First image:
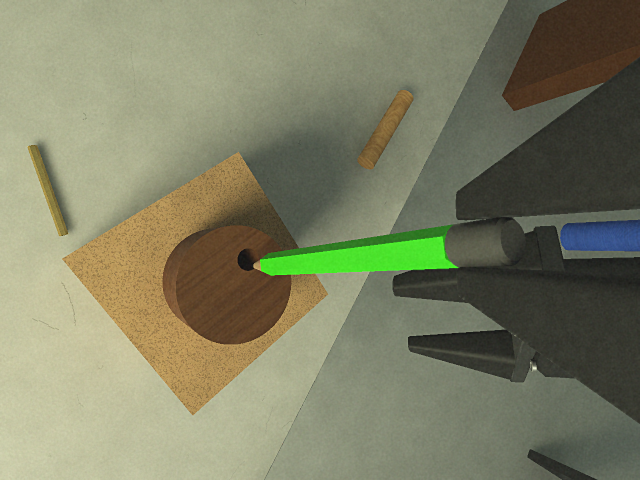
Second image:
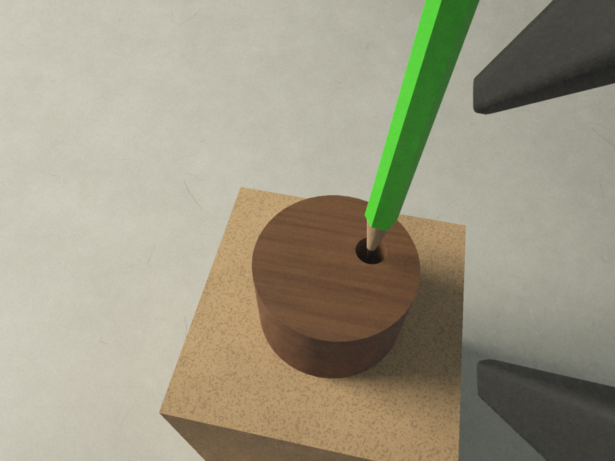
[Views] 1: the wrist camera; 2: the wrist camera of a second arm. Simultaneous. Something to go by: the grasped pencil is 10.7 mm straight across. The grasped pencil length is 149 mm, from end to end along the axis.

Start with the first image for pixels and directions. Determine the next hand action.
Swing the grasped pencil's tail end 4° down in the image, pivoting on its leading end. Shift the grasped pencil 3.1 mm up in the image and 1.8 mm toward the camera. Then slide it straight in.
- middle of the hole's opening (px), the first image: [248, 259]
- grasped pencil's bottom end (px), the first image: [252, 265]
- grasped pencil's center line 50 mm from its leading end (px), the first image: [296, 261]
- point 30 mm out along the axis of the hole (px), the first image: [270, 261]
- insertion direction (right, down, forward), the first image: [-0.50, 0.02, 0.87]
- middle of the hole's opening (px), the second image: [371, 250]
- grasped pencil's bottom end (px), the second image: [368, 255]
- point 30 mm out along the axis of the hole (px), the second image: [382, 201]
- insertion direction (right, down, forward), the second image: [-0.01, 0.55, 0.83]
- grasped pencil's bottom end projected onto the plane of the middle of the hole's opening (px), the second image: [367, 258]
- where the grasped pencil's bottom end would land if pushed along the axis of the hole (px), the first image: [250, 265]
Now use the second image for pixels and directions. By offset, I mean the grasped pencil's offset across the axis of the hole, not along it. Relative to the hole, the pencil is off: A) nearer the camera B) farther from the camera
A
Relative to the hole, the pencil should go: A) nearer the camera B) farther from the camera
B
